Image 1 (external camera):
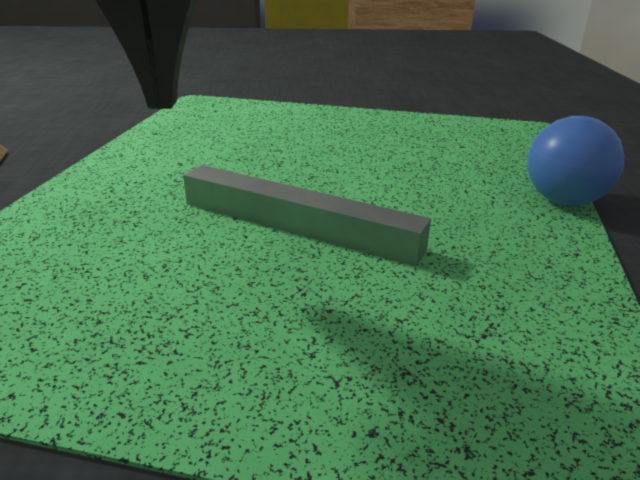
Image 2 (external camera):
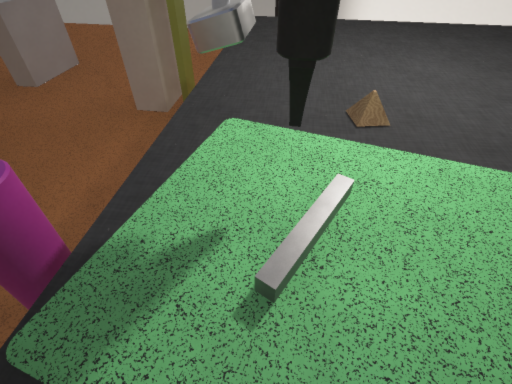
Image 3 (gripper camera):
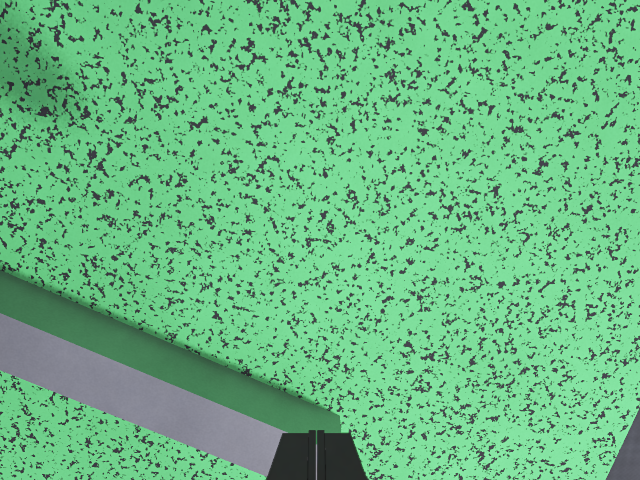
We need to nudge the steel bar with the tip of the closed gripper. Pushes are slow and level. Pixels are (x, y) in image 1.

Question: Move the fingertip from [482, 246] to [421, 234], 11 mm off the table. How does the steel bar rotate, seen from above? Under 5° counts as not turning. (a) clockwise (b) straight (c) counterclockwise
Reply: b
